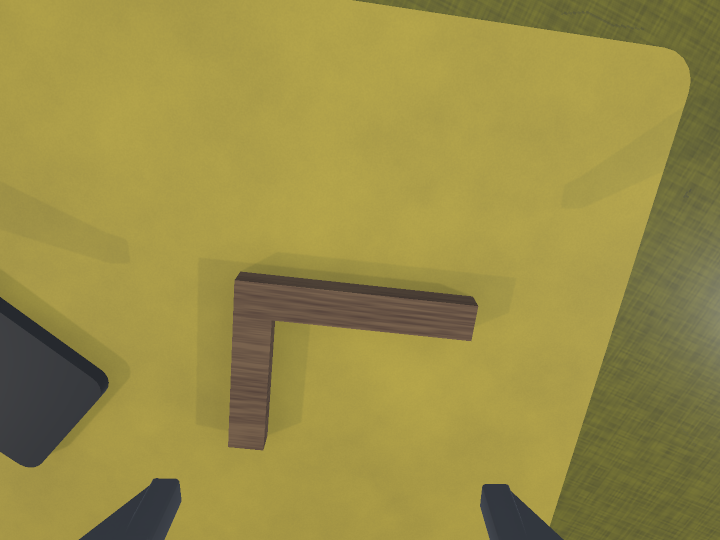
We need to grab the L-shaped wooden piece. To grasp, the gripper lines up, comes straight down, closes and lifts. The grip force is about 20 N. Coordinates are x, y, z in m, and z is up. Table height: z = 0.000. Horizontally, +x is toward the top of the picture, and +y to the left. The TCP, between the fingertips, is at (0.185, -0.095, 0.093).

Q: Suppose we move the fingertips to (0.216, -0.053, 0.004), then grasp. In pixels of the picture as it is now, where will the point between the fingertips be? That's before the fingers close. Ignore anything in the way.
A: (248, 298)

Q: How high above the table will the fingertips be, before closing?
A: 0.004 m

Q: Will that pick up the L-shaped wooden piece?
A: No

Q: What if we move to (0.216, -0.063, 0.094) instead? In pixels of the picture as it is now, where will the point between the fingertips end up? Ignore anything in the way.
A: (222, 409)

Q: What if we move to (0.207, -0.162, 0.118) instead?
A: (579, 492)

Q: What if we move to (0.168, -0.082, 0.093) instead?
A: (292, 534)
